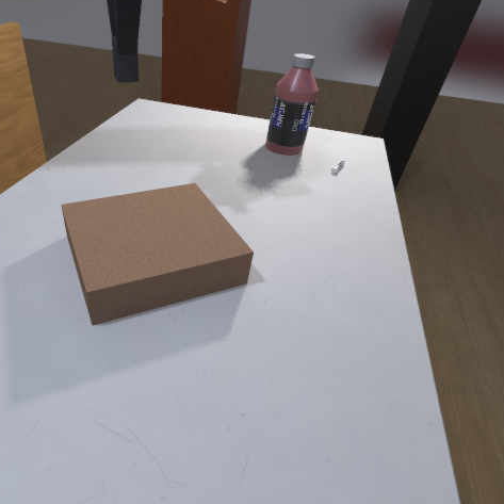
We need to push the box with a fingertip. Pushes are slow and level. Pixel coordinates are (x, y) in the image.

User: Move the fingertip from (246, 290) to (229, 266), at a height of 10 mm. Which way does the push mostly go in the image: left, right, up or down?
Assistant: up

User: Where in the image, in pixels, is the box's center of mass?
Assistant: (151, 243)

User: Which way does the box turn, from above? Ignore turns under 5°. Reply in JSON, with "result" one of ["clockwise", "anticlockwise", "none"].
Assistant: {"result": "anticlockwise"}
